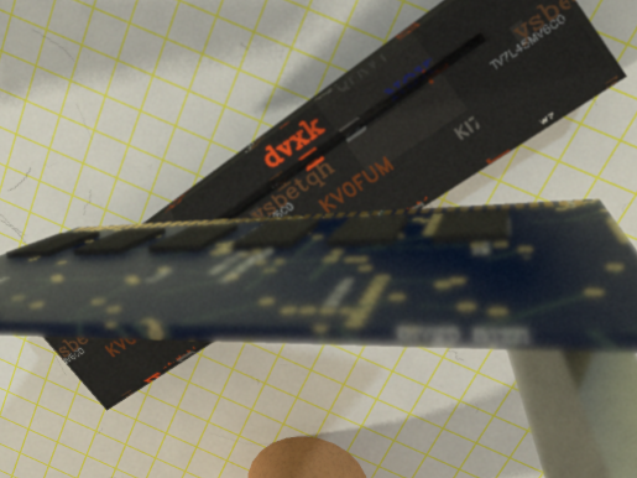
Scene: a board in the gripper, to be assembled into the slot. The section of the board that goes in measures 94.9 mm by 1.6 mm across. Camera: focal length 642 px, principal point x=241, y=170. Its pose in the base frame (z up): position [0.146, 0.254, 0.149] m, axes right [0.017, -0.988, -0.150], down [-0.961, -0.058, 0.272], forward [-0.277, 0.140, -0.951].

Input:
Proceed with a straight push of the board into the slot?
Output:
No. Swing the board's rear end 15° right and 4° away from the camera, pivoting on its leading end. Twist it 29° counterclockwise, as seen from its rear end. Move the board 0.0032 m left. Then guide it straight in.

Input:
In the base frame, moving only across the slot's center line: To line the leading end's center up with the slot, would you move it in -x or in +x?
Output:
+x

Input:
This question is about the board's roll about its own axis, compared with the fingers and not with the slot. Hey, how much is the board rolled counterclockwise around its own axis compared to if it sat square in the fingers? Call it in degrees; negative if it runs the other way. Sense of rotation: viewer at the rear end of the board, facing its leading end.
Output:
9

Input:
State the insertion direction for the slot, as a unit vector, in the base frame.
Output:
[0.00, 0.00, -1.00]

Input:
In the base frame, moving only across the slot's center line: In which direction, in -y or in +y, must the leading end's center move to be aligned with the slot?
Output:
+y

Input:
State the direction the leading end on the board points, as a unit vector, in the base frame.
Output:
[-0.11, -0.24, -0.96]
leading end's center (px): x=296, y=219
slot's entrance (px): x=290, y=173
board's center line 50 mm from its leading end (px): x=155, y=317
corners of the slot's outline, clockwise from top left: x=134, y=278, x=472, y=38, x=478, y=47, x=140, y=285
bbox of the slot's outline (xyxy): [134, 38, 478, 285]
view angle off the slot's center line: 17°
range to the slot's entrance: 14.0 cm
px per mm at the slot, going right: 4.6
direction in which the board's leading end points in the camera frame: [0.38, -0.14, 0.91]
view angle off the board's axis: 21°
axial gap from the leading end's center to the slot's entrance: 0.0266 m
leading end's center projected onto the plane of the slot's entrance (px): x=305, y=177
